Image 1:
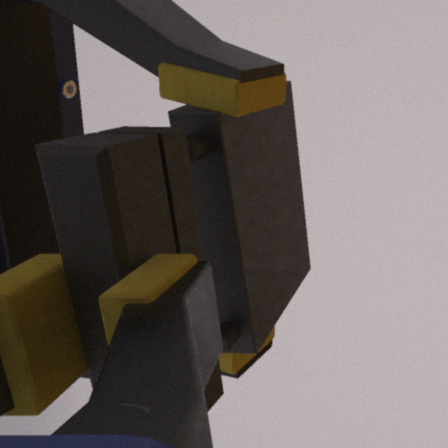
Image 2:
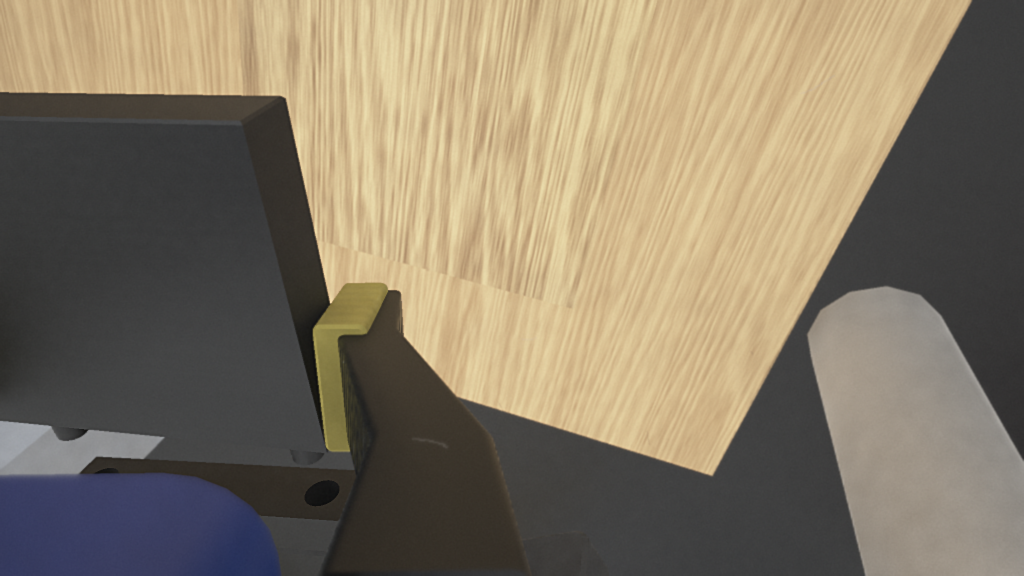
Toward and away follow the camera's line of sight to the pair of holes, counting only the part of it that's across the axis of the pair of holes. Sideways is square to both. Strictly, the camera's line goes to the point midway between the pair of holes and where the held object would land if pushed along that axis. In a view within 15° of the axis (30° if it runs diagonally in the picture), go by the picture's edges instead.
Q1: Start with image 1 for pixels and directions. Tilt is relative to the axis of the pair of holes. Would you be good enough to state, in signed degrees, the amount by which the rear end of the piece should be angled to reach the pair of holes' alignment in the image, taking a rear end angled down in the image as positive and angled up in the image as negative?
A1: +5°
